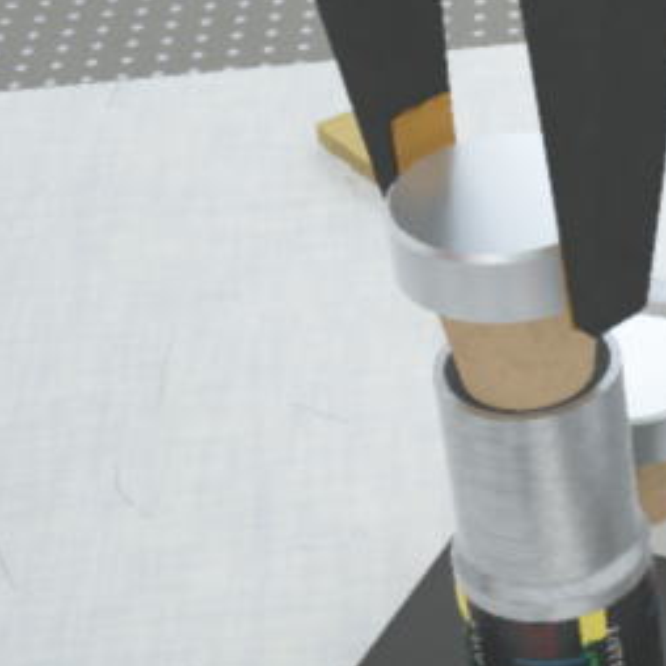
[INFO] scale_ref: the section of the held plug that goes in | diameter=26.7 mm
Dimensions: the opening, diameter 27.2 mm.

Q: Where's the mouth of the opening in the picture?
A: (527, 363)

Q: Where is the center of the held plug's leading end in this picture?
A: (528, 370)

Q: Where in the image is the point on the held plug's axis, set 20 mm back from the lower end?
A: (514, 266)

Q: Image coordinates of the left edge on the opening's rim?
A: (443, 374)

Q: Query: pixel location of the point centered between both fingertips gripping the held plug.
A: (516, 269)

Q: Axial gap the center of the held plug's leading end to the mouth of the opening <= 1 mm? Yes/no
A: Yes

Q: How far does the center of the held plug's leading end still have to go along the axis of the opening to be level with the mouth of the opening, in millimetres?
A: 0.2 mm

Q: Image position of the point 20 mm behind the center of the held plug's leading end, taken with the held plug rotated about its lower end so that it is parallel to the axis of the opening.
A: (514, 267)

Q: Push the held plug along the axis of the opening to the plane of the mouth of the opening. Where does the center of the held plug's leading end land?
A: (528, 371)

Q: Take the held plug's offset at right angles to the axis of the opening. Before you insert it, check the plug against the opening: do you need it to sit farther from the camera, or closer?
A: Farther

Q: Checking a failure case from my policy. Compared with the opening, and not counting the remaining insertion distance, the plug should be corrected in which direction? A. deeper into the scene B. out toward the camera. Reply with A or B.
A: A

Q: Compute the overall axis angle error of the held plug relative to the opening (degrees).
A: 0
